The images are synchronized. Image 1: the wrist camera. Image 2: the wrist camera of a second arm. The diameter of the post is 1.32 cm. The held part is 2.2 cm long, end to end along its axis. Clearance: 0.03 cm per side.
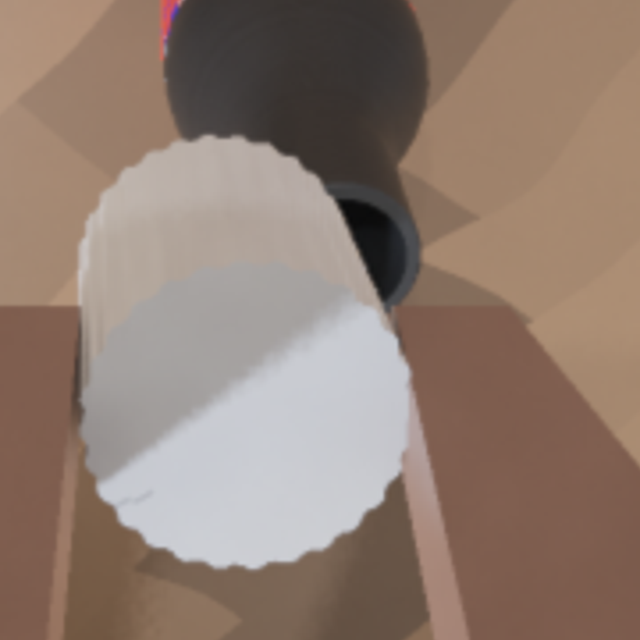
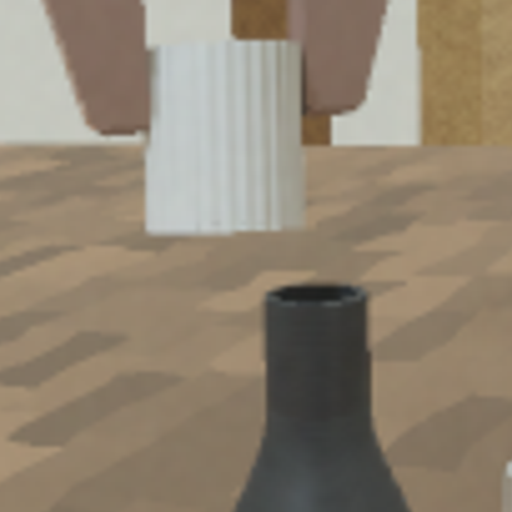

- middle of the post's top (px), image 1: [338, 259]
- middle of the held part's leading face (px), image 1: [214, 264]
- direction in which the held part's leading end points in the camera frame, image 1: [-0.06, -0.21, 0.98]
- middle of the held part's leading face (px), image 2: [225, 228]
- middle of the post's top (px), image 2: [315, 293]
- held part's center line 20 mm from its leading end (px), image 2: [220, 66]
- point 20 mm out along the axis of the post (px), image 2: [311, 132]
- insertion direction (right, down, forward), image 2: [0.06, 0.97, 0.24]
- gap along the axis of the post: 8.2 mm
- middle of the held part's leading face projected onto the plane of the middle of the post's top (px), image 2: [227, 293]
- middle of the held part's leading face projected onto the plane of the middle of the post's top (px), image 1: [210, 209]

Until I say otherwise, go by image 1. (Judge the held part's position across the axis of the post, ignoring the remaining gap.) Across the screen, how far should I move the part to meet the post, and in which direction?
9.3 mm to the right

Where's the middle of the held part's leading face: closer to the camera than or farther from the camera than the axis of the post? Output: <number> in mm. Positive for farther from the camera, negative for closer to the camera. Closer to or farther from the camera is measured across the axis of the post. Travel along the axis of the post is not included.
-6.1

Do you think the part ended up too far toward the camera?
Yes

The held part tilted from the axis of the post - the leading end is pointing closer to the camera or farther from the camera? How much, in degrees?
farther, 7 deg

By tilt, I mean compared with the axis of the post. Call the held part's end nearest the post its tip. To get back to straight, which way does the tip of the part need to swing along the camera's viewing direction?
Toward the camera
